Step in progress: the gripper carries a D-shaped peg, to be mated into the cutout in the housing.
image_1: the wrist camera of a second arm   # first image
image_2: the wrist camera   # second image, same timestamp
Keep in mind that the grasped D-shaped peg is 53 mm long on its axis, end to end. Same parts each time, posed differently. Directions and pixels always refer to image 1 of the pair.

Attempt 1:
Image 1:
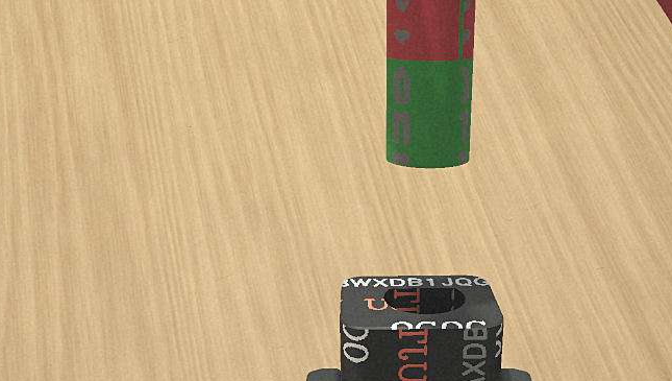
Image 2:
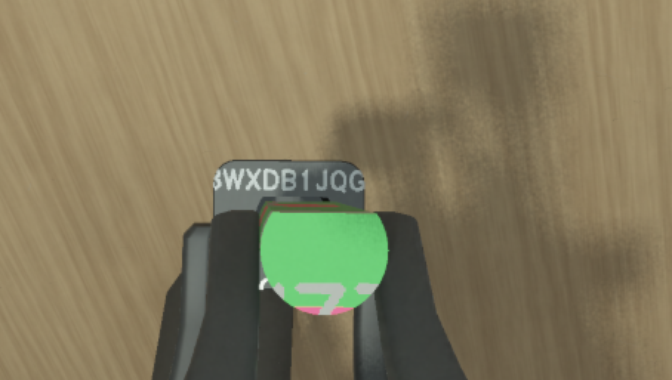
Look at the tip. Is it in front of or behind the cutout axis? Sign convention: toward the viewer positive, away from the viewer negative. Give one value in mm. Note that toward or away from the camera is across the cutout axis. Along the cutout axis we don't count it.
0
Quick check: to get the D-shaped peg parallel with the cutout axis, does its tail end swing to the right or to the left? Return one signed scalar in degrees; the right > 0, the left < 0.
0.0
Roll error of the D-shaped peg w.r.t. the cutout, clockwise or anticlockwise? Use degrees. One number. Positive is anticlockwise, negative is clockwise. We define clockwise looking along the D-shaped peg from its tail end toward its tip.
0.0
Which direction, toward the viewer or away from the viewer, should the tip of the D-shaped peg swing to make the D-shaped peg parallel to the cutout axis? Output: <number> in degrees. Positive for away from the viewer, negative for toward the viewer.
0.0
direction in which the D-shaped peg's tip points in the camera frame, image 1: [0.00, 0.94, 0.33]

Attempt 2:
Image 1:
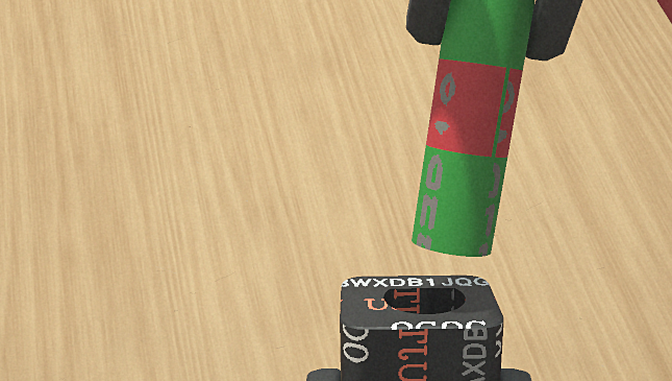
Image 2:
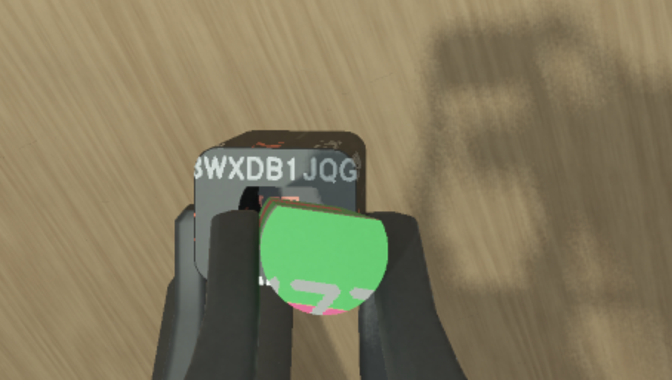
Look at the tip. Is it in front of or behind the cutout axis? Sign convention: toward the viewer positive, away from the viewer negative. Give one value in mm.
0
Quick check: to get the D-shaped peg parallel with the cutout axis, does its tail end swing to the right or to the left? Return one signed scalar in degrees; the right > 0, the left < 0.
-7.2
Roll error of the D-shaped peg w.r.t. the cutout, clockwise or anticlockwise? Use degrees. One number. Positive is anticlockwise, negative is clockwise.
-7.3
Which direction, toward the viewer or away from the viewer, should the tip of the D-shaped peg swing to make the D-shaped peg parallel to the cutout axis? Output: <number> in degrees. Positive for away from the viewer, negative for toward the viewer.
7.0
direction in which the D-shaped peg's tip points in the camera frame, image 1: [-0.14, 0.96, 0.23]

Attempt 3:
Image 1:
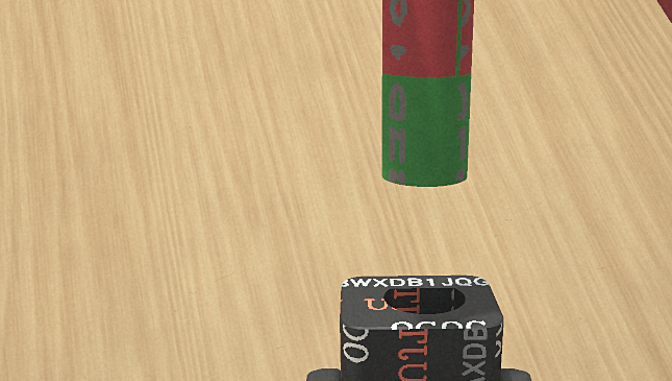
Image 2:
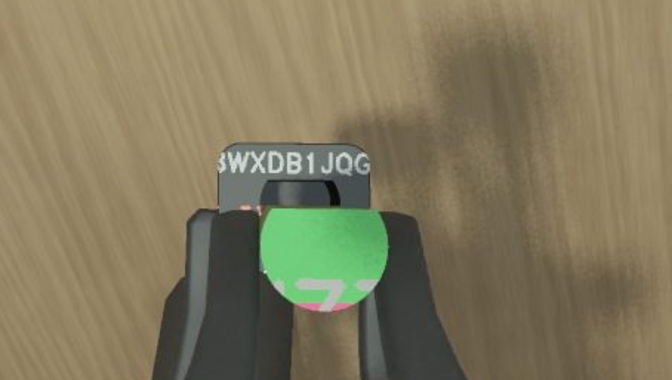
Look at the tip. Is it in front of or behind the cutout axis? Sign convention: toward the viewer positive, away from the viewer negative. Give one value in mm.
4
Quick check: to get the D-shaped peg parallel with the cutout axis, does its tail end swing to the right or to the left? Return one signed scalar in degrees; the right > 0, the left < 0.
0.0
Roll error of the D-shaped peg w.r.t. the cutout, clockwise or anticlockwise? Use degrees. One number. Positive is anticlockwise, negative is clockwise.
0.0
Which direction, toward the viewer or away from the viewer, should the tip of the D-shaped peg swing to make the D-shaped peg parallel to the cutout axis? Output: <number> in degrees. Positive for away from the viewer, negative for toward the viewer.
0.0
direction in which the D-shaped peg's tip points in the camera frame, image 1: [0.00, 0.94, 0.33]
